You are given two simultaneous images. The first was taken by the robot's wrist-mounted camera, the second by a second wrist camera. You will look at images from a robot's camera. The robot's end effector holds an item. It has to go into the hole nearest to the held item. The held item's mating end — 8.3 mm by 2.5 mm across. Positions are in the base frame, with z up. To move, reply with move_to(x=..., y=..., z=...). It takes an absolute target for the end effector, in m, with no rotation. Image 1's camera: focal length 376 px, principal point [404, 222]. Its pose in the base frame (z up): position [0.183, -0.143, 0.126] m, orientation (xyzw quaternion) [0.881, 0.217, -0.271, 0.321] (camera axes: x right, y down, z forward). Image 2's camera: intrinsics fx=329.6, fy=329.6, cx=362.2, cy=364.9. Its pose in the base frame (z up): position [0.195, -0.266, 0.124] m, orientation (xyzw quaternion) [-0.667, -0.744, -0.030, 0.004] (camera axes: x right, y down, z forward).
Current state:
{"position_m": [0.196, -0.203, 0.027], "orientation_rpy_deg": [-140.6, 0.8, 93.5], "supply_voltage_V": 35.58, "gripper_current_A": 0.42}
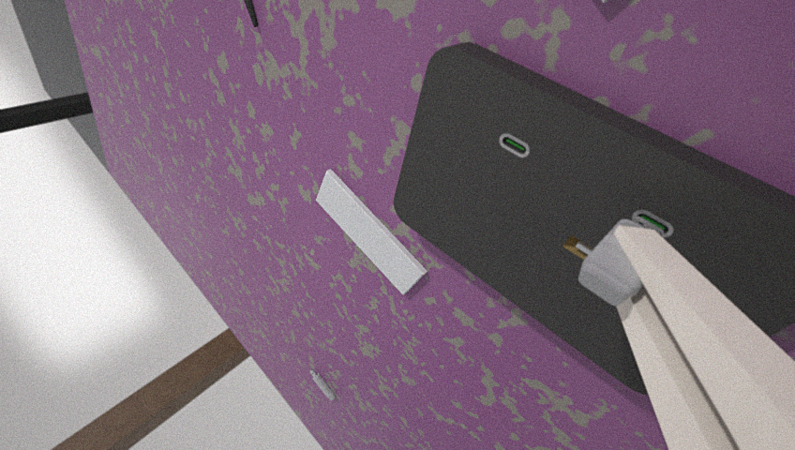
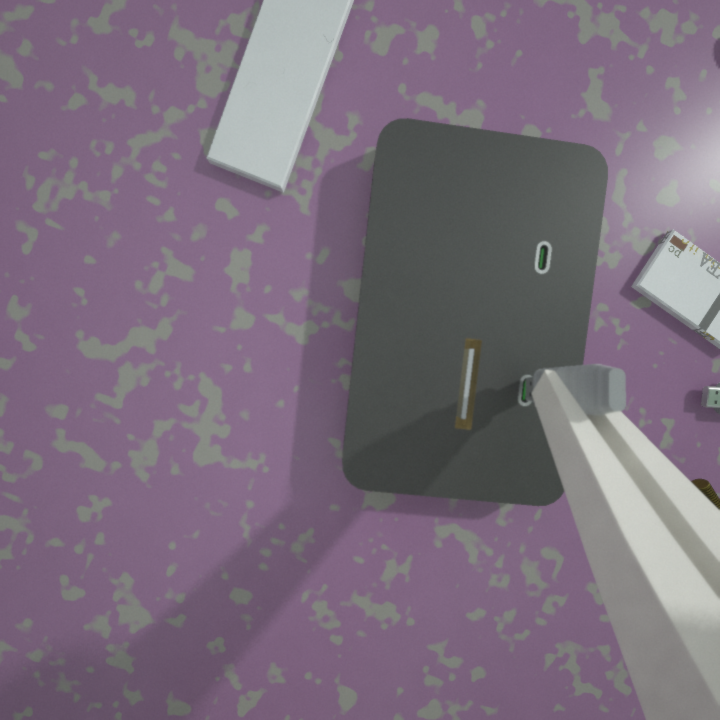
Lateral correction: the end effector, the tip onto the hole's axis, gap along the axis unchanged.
move_to(x=0.197, y=-0.203, z=0.027)

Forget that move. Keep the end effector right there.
move_to(x=0.196, y=-0.203, z=0.027)
